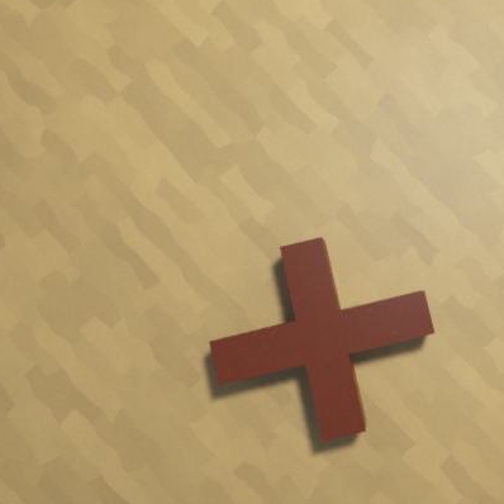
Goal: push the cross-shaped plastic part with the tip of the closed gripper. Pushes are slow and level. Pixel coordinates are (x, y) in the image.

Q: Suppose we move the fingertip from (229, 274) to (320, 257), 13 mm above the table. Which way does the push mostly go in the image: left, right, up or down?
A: right

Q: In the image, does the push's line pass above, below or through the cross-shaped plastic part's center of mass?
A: Above it

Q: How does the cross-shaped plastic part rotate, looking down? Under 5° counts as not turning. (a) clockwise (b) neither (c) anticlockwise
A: a
